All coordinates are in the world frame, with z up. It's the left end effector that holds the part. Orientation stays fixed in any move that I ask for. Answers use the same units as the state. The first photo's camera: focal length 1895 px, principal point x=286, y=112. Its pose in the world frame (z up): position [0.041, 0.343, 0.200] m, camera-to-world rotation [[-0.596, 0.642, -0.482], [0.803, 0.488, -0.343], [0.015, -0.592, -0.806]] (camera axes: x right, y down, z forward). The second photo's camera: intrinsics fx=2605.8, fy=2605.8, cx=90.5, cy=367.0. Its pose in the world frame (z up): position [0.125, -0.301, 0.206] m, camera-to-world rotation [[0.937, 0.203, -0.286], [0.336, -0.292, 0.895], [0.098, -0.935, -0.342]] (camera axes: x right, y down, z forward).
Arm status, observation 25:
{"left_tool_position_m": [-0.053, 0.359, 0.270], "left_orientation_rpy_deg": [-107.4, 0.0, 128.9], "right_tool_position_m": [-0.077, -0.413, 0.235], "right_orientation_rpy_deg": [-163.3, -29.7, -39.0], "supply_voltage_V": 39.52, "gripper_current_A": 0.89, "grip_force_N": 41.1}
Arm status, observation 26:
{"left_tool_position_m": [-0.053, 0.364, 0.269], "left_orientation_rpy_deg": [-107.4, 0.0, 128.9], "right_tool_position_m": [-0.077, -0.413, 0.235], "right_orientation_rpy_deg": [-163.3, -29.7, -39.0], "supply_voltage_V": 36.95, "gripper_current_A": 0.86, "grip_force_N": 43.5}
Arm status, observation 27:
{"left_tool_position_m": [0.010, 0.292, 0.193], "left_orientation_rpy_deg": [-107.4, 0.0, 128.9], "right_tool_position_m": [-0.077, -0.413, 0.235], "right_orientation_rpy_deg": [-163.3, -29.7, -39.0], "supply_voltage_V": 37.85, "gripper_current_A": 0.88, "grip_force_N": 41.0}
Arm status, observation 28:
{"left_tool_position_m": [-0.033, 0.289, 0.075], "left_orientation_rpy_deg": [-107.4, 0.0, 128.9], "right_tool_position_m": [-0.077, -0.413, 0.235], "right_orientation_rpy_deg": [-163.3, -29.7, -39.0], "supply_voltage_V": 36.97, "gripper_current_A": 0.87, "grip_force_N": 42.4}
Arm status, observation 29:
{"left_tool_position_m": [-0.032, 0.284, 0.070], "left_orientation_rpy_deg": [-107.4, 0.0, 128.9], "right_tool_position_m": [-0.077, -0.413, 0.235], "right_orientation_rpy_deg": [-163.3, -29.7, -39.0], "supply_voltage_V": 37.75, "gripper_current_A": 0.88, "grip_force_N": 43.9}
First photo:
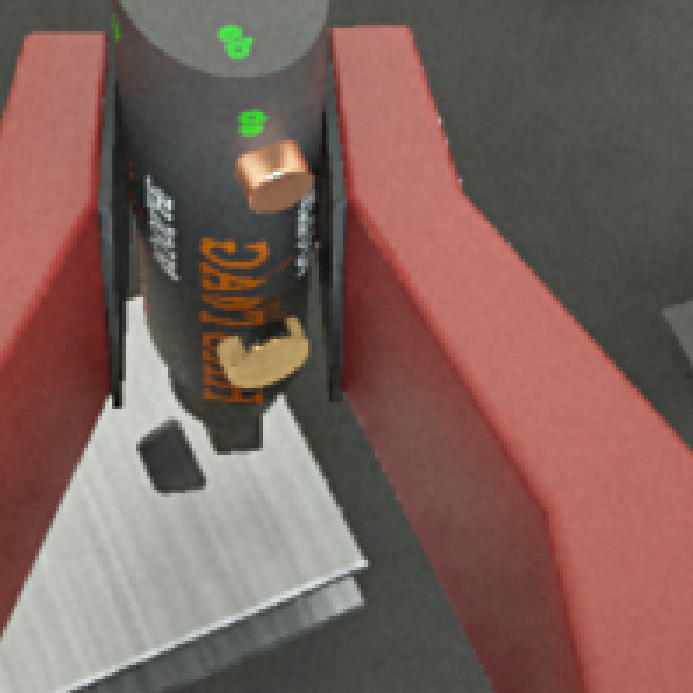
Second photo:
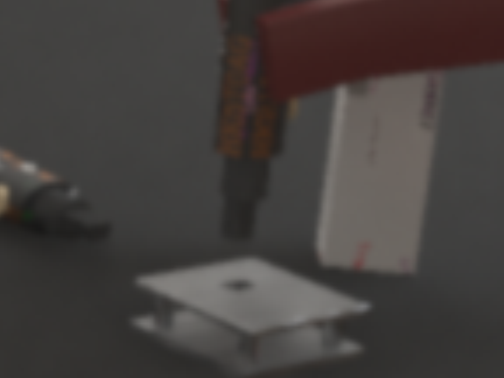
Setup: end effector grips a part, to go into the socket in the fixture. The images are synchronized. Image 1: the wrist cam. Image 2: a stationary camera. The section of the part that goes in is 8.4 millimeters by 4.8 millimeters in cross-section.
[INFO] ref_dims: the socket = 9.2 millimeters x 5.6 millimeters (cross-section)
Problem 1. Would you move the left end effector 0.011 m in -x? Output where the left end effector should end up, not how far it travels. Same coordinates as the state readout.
[-0.043, 0.284, 0.070]
